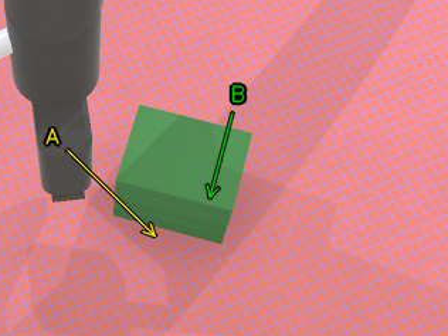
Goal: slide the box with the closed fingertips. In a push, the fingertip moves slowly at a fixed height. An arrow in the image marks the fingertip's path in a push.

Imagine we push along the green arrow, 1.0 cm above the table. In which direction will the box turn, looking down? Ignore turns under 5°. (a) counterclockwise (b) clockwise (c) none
b
